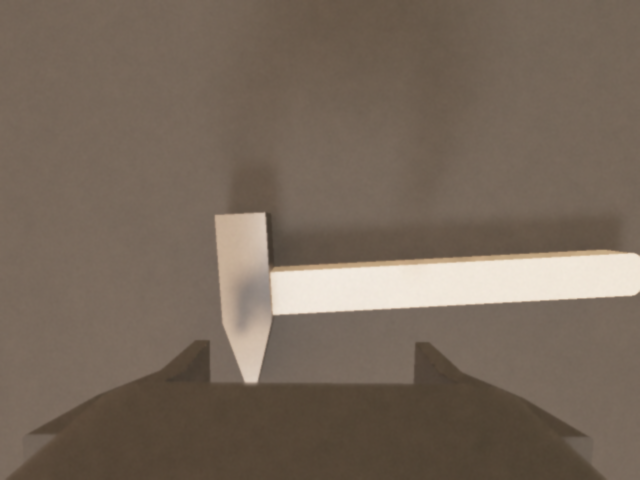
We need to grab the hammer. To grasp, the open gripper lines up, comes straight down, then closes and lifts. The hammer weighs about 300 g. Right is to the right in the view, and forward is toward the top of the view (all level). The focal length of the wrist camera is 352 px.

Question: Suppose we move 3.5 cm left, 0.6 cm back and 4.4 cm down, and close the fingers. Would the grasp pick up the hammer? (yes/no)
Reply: yes

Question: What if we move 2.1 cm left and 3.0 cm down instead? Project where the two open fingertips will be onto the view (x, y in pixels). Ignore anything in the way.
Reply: [183, 339] and [349, 340]

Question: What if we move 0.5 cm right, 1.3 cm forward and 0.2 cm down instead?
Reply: [225, 331] and [426, 332]

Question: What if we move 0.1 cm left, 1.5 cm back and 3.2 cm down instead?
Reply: [228, 368] and [390, 369]

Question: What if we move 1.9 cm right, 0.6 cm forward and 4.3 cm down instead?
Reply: [275, 317] and [428, 318]

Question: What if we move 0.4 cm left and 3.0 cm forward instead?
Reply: [197, 287] and [405, 290]

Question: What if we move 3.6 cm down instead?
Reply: [233, 334] and [392, 335]

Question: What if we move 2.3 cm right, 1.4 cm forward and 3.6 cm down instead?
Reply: [281, 304] and [440, 306]

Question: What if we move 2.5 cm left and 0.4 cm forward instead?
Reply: [140, 357] and [345, 358]
